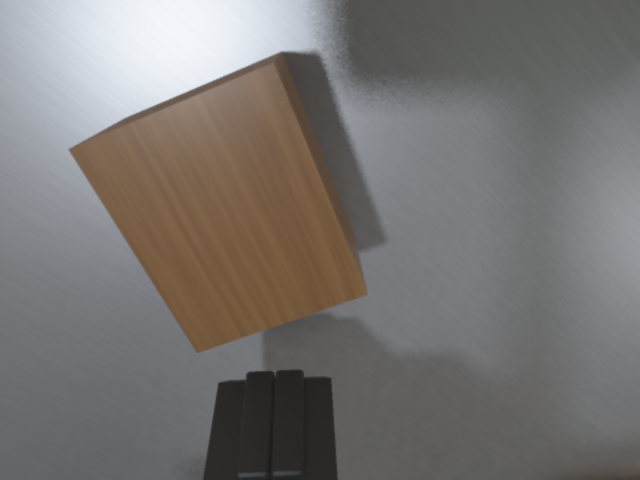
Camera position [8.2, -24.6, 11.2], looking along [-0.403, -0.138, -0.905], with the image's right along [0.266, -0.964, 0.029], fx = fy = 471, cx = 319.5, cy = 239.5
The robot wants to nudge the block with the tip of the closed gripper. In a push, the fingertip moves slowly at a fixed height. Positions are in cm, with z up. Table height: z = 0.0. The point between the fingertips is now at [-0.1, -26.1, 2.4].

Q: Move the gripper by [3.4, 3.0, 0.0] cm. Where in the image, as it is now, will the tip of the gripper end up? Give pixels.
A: [172, 250]

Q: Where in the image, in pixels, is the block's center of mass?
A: [239, 201]

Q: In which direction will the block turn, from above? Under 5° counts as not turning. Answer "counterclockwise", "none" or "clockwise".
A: clockwise
